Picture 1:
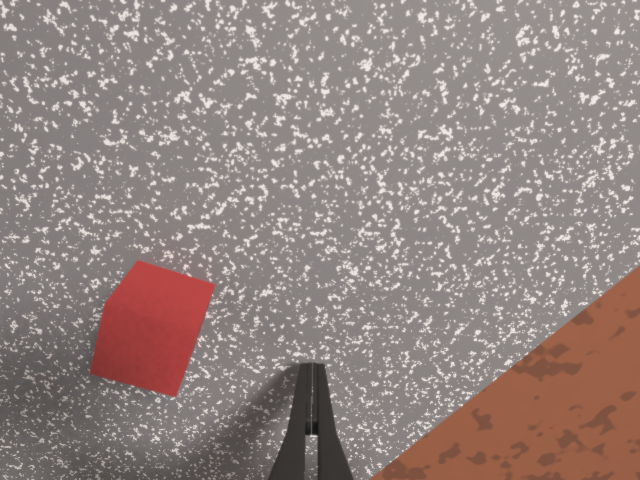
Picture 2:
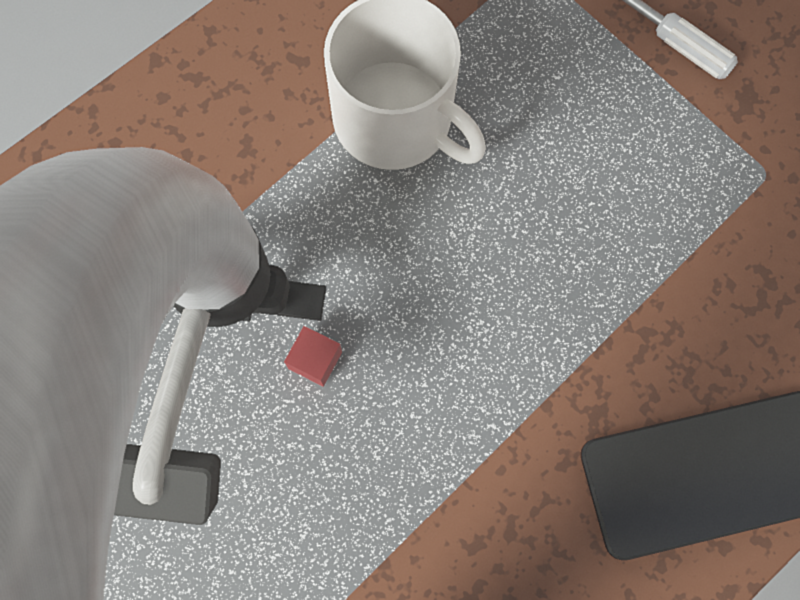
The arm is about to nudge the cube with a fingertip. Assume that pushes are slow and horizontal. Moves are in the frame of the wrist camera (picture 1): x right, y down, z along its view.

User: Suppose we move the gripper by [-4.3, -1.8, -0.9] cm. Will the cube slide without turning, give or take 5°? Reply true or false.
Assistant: true

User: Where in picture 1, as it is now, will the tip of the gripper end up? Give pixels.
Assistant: [184, 322]
